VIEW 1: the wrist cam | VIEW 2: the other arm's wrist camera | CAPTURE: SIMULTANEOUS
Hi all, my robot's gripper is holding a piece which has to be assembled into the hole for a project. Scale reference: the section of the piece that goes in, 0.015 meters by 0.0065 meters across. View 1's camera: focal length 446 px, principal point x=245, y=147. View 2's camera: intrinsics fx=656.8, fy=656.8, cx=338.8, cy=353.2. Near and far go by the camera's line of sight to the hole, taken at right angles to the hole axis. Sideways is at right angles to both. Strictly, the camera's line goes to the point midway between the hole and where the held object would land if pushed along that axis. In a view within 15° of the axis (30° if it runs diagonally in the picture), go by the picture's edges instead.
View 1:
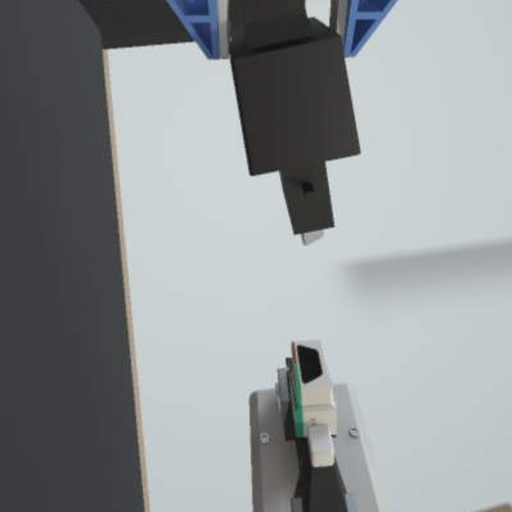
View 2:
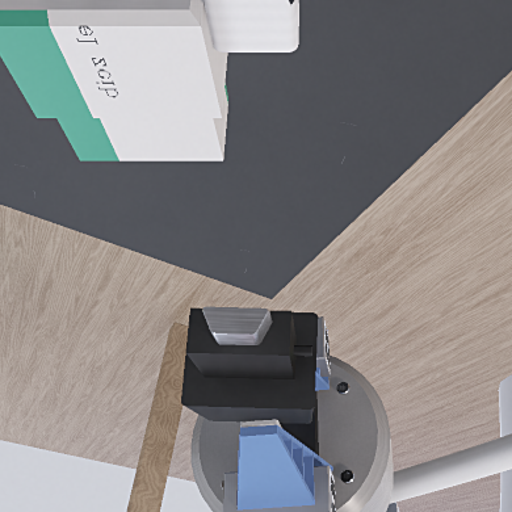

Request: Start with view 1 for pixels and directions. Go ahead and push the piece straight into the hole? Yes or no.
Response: No. Tilt the piece's rear end 6.5 degrees to the right, pivoting on its tip. Shift the piece 0.2 cm to the left and 0.2 cm away from the viewer. Then slide it straight in.
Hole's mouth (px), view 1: x=309, y=362
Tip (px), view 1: x=310, y=229
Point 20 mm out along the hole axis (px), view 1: x=308, y=320
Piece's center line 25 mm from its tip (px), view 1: x=297, y=154
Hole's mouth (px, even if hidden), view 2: x=156, y=128
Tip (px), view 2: x=234, y=320
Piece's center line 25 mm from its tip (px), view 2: x=248, y=352
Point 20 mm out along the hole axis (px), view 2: x=186, y=212
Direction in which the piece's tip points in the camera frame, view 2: [0.01, -0.28, -0.96]
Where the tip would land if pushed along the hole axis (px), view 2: x=172, y=136
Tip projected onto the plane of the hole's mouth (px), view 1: x=314, y=368

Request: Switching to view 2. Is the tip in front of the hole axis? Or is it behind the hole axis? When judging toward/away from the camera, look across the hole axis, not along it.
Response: In front

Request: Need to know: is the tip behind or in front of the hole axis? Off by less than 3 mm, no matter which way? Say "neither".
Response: neither
